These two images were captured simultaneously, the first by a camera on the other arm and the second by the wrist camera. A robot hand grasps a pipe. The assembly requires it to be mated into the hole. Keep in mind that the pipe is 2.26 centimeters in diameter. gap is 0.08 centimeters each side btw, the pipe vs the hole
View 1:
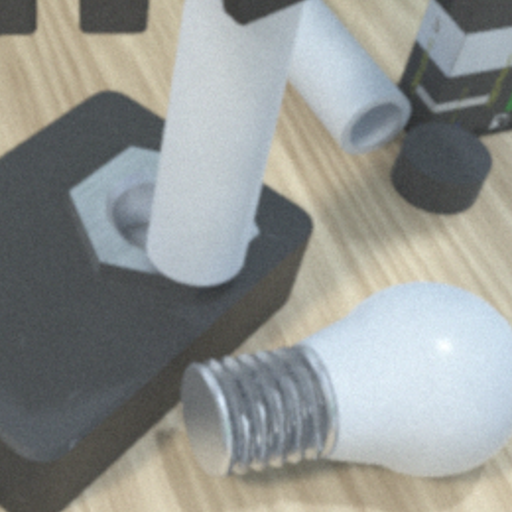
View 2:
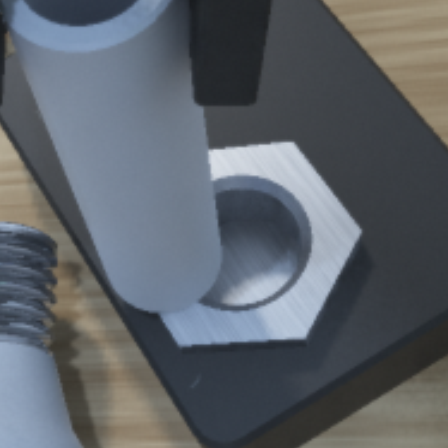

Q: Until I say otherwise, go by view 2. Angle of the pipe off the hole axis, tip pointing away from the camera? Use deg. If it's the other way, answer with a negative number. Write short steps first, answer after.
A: If it were straight, the pipe would be seen about 24° from end-on
It's seen about 23° from end-on
Its top leans 24 - 23 = 1° towards the camera, so its tip points away from the camera
Answer: 1

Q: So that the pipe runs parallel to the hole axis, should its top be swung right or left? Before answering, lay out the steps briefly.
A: Tip at [162, 257]
50 mm back along its center line: [130, 134]
If it were straight, that would be at [106, 135]
The difference has a component of 22.7 px right
At about 6.62 px/mm, that's 22.7 / 6.62 = 3.4 mm
Its top leans asin(3.4 / 50) = 4° that way, so its tip points left
Answer: left
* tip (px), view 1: [195, 250]
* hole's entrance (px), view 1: [163, 211]
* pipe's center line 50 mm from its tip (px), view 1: [230, 74]
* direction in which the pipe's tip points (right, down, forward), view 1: [-0.04, 0.72, 0.69]
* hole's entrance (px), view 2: [237, 241]
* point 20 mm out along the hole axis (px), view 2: [224, 198]
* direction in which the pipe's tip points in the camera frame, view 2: [0.18, 0.34, 0.92]
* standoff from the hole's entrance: 1.0 mm
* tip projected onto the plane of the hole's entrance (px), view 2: [163, 258]
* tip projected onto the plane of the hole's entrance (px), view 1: [194, 253]
